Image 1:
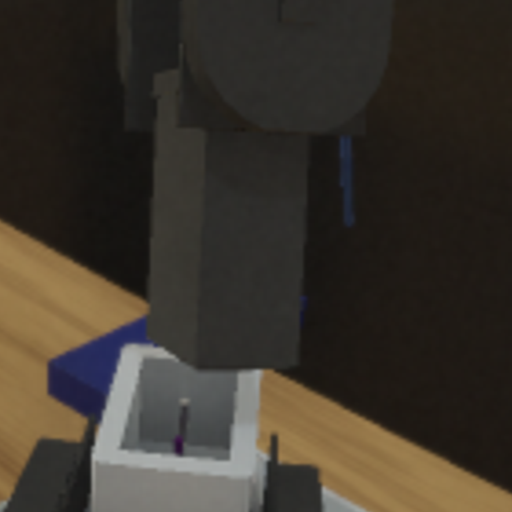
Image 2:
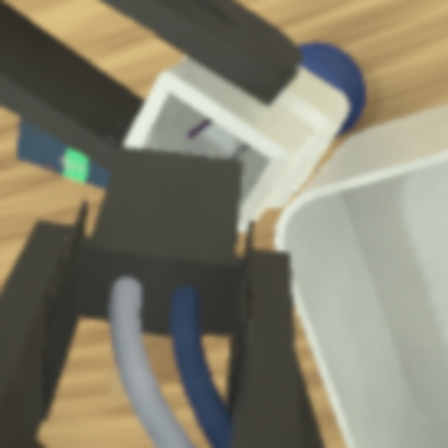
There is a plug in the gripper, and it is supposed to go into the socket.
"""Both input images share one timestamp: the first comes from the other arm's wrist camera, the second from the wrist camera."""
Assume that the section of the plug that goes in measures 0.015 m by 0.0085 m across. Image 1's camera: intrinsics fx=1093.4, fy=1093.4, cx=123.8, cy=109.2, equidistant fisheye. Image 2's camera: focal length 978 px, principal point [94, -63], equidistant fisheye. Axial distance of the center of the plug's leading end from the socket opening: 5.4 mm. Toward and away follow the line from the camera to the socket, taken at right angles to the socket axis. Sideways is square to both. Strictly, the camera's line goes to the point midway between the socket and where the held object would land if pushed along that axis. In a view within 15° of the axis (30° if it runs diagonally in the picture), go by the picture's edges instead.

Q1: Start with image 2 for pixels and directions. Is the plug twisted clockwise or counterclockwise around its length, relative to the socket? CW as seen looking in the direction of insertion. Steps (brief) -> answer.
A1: Across its tip, its midline runs from [117, 174] to [239, 189]
Matched to the socket, that would run from [123, 156] to [233, 207]
So it's rolled about 20° counterclockwise
Answer: counterclockwise

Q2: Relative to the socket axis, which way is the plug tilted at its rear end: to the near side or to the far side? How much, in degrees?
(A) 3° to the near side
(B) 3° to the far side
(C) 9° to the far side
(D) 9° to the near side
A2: D

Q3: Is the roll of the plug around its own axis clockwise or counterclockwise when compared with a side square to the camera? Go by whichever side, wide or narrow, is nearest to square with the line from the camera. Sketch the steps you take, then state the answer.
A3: Across its tip, its midline runs from [117, 174] to [239, 189]
Square to the camera, that would run from [118, 170] to [238, 193]
So it's rolled about 4° counterclockwise
Answer: counterclockwise

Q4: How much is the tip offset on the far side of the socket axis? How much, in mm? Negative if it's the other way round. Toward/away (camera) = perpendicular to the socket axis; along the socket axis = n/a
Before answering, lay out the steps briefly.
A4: Image 2: tip at [178, 182], socket at [204, 152]
Image 1: tip at [216, 354], socket at [183, 405]
Let g be the gap along the axis, d the offset away from image 2's camera, and s the offset downward in image 2
s ≈ 0.9 mm
In image 2 it looks 4.7 mm out along the axis: 0.5 g + 0.87 d - 0.01 s = 4.7
In image 1 it looks 4.5 mm out along the axis: 0.84 g - 0.2 d + 0.5 s = 4.5
Solving: g = 5.4 mm, d = 2.3 mm
Answer: 2.3

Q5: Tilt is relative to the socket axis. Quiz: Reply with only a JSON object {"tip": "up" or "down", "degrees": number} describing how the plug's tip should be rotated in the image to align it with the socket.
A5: {"tip": "down", "degrees": 18}

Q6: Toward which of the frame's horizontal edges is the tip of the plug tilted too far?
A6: Toward the top edge

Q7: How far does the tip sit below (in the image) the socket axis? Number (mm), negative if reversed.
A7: 0.9

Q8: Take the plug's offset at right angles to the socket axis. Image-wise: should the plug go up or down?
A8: Up

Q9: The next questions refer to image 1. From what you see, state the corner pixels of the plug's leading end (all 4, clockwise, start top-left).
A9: [145, 339], [235, 339], [297, 370], [194, 371]

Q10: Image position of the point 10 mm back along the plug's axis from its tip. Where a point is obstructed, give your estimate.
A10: [223, 236]

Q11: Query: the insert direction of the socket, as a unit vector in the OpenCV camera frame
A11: [-0.04, 0.95, 0.30]

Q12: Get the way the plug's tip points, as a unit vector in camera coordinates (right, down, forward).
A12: [-0.05, 1.00, -0.05]

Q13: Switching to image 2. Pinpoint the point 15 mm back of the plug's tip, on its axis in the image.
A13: [165, 247]

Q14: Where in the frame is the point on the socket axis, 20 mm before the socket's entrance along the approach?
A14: [132, 209]

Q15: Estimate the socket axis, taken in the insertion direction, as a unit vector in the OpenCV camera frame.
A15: [0.48, -0.12, 0.87]

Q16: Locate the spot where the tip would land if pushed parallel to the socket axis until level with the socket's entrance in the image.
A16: [196, 168]

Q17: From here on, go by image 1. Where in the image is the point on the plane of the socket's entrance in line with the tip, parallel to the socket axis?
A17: [211, 407]
